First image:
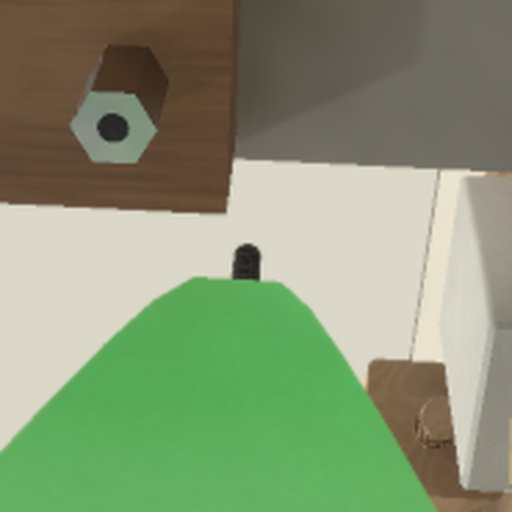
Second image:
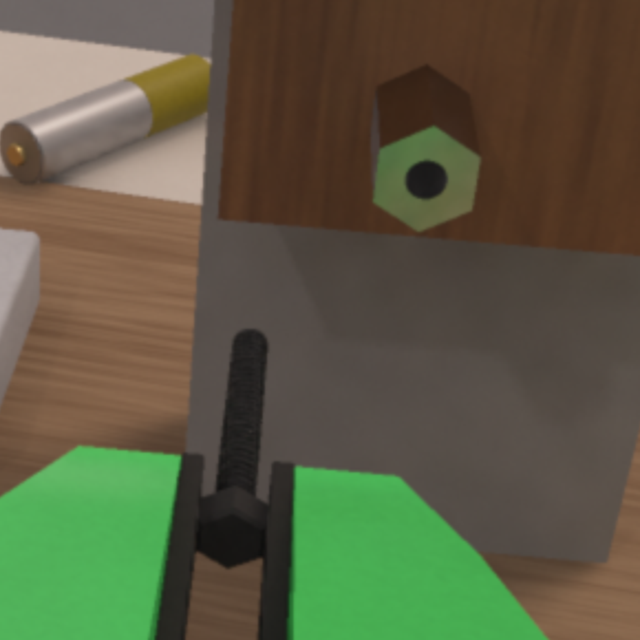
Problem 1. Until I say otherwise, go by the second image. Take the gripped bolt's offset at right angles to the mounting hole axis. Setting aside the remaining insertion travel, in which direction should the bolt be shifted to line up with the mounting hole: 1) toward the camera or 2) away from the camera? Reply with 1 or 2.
1
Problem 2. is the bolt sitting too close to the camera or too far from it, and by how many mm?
too far from the camera, 13.1 mm
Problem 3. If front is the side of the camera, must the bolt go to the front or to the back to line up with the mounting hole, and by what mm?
To the front, 13.1 mm.
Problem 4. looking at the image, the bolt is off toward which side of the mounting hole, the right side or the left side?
the left side
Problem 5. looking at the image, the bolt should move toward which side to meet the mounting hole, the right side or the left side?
the right side
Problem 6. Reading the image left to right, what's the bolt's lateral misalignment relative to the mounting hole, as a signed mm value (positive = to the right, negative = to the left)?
-13.9 mm
